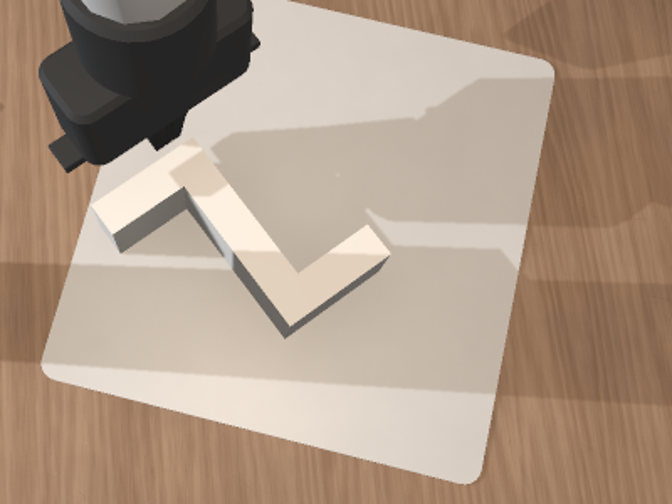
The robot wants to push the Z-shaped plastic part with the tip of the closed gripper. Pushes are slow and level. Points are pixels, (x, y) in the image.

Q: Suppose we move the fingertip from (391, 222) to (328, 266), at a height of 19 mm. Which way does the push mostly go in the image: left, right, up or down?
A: left

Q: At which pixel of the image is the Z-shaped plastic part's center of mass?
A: (239, 239)

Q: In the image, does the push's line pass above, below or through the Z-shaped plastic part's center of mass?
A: Below it

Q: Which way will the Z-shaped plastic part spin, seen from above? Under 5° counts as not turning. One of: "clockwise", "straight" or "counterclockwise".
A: clockwise
